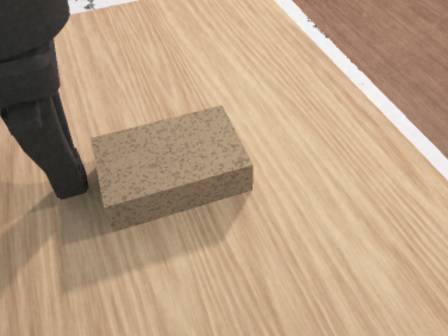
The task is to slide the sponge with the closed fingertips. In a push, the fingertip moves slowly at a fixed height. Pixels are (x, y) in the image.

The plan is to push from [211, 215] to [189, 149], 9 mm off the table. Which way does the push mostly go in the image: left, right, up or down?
up

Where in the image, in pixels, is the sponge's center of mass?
[171, 164]

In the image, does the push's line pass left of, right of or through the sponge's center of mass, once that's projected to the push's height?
Right of it

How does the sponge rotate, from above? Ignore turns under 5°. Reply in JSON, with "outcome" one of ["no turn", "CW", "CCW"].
{"outcome": "CCW"}
